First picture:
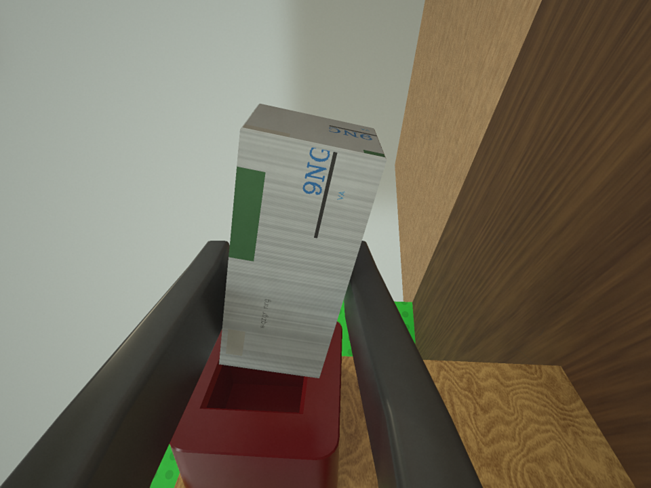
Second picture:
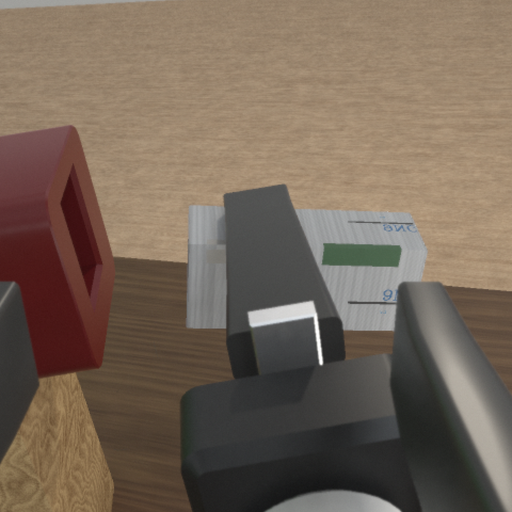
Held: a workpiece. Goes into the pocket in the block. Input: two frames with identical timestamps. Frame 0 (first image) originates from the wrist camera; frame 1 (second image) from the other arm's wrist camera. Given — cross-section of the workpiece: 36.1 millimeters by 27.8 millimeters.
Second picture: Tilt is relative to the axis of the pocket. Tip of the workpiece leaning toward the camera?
Yes

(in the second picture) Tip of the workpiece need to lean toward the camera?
No

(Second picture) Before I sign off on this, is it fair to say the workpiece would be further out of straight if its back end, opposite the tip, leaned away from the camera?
Yes

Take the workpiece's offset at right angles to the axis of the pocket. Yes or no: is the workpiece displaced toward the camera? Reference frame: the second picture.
Yes

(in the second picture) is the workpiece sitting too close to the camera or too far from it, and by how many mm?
too close to the camera, 7.0 mm

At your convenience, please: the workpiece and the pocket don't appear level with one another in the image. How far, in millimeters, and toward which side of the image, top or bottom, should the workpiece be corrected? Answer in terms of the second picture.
Toward the top, 17.1 mm

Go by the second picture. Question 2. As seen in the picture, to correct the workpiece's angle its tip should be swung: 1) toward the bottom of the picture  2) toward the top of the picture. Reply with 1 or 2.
1

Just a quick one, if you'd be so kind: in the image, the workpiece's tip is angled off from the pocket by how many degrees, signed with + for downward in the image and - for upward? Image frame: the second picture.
-11°
